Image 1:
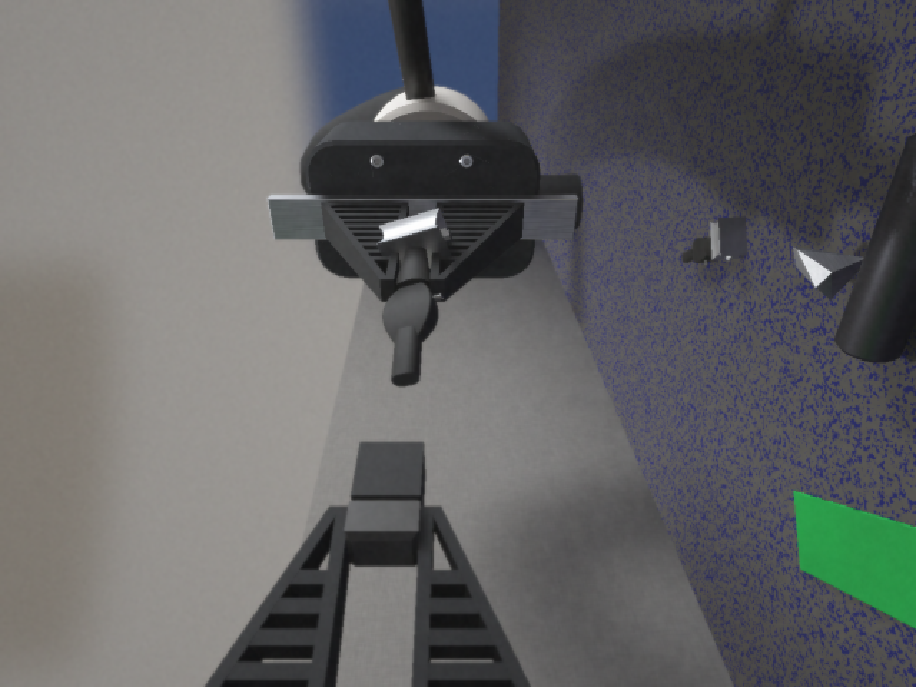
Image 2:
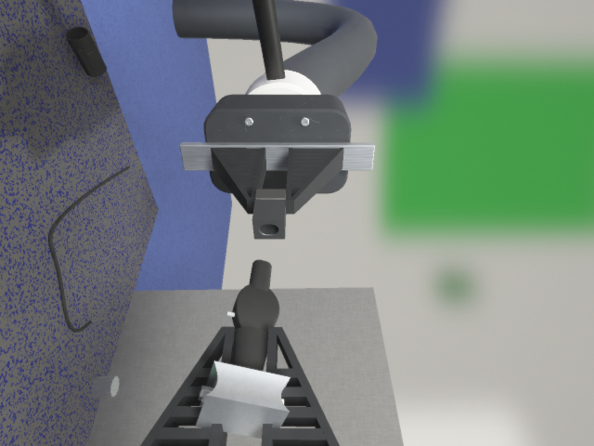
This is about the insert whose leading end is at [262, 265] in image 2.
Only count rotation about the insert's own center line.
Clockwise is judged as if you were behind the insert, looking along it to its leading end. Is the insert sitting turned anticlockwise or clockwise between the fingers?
Clockwise

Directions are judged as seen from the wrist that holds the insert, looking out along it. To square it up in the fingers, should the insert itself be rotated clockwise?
No
